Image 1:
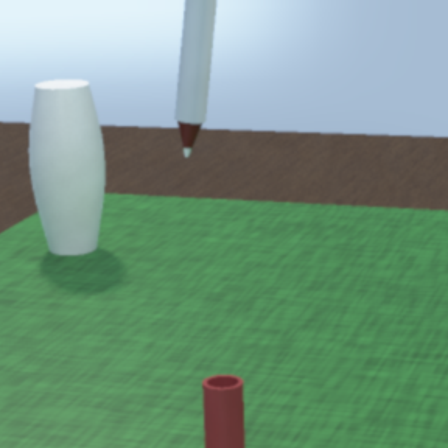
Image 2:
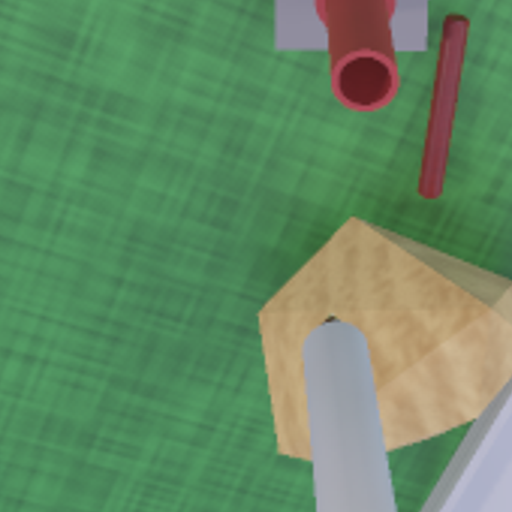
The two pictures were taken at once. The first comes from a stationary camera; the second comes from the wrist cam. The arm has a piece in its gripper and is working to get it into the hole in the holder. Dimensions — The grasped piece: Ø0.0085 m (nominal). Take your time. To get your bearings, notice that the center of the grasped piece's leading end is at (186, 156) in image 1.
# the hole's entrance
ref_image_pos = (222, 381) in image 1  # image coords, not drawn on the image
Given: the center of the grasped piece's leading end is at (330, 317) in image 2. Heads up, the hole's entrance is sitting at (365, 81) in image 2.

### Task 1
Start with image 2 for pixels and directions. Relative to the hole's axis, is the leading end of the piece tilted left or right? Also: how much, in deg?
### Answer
left, 2 degrees
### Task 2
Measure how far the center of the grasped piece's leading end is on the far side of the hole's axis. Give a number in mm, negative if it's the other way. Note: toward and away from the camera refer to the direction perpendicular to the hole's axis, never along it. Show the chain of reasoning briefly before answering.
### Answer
Image 2: leading end at (330, 317), hole at (365, 81)
Image 1: leading end at (186, 156), hole at (222, 381)
Let g be the gap along the axis, d the offset away from image 2's camera, and s the offset to the right in image 2
s ≈ -8.2 mm
In image 2 it looks 31.8 mm out along the axis: 0.41 g + 0.91 d + 0.03 s = 31.8
In image 1 it looks 61.6 mm out along the axis: 0.93 g - 0.05 d - 0.35 s = 61.6
Solving: g = 63.5 mm, d = 6.6 mm
So: 6.6
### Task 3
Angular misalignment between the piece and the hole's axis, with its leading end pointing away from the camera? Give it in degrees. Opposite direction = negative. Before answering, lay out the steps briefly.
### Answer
If it were straight, the piece would be seen about 33° from end-on
It's seen about 25° from end-on
Its back end leans 33 - 25 = 8° closer to the camera, so its leading end points farther from the camera
So: 8
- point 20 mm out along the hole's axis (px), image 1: (220, 314)
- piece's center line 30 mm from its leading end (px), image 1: (196, 45)
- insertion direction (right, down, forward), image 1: [0.03, 0.93, 0.36]
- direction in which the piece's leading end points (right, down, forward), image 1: [-0.09, 0.92, 0.37]
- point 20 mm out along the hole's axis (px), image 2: (371, 131)
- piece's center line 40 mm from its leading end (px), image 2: (350, 466)
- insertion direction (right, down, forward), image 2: [-0.18, -0.47, 0.86]
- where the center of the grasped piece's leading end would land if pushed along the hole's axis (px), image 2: (320, 120)
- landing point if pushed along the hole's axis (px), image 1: (195, 373)
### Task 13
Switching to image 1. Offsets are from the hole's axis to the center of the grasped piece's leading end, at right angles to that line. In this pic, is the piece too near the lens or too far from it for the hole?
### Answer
Too far
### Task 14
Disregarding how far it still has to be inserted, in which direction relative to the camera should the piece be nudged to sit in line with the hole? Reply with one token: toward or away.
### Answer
toward
